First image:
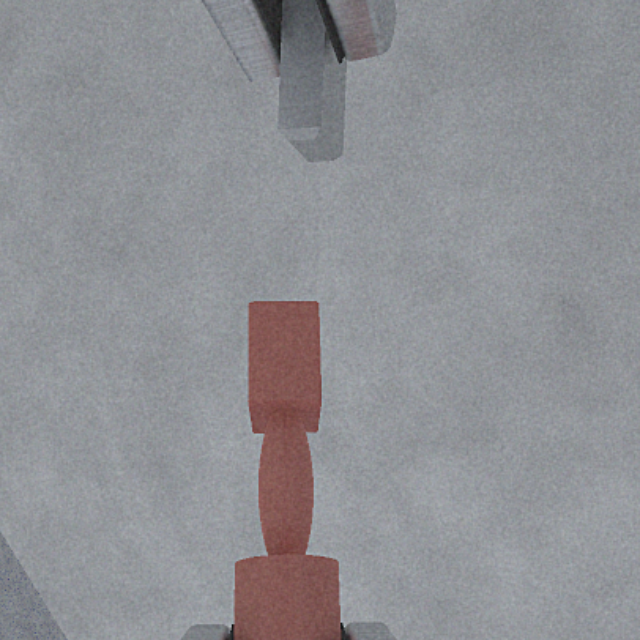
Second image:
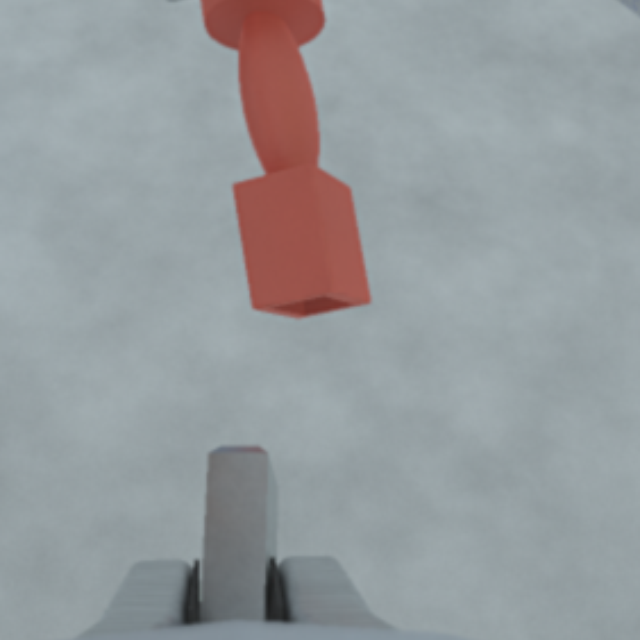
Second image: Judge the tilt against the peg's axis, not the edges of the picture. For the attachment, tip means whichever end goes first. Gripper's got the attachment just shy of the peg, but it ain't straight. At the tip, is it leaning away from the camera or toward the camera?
Away
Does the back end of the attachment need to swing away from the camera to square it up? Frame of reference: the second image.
Yes
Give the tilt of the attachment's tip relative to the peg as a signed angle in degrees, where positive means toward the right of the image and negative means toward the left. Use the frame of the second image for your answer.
+10°
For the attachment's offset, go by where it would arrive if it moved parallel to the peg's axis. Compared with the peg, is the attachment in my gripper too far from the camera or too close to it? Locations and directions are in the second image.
It's too far from the camera.
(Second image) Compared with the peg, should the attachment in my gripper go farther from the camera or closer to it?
It should go closer to the camera.
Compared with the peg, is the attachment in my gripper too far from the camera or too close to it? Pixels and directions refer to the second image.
It's too far from the camera.
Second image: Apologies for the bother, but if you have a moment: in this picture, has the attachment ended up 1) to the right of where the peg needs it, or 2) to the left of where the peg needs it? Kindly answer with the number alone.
1
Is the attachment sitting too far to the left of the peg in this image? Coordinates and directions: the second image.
No
